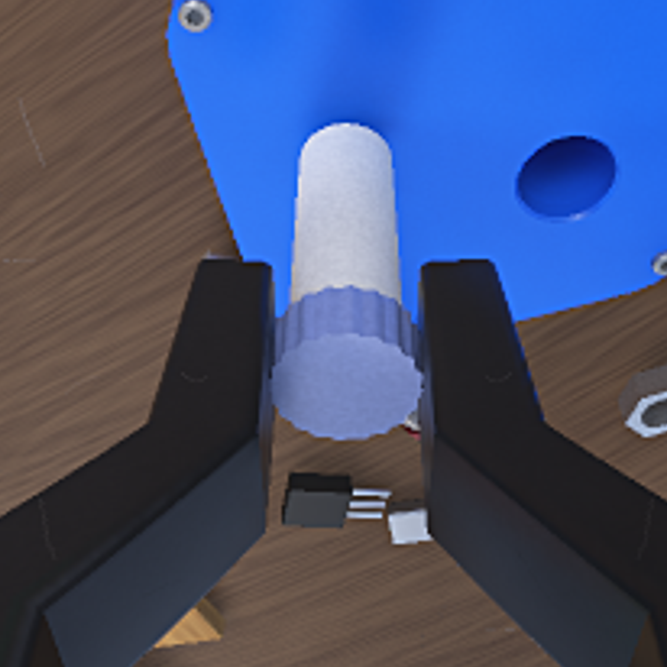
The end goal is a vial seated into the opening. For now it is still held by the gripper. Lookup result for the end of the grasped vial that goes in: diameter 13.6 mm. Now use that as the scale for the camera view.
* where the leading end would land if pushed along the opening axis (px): (344, 149)
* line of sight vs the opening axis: 40 degrees
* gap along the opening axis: 3 mm
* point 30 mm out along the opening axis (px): (618, 308)
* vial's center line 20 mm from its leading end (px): (345, 239)
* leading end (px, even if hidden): (345, 159)
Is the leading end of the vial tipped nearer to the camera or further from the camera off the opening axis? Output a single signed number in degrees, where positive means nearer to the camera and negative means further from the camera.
-4
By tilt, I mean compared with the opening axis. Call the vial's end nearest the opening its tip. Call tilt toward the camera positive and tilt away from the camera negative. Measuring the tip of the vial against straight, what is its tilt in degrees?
-4°
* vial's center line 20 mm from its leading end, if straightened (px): (354, 246)
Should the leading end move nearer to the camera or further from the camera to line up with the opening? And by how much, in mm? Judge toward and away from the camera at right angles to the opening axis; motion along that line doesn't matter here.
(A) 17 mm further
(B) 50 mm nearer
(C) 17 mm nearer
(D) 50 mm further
A
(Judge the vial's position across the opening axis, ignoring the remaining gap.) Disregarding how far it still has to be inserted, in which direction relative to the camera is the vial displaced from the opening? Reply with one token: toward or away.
toward
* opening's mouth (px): (568, 180)
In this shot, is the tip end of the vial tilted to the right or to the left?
It's tilted to the right.
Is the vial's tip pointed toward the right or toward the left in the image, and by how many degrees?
Toward the right, 2°
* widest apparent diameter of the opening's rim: 102 px
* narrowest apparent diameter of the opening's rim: 77 px
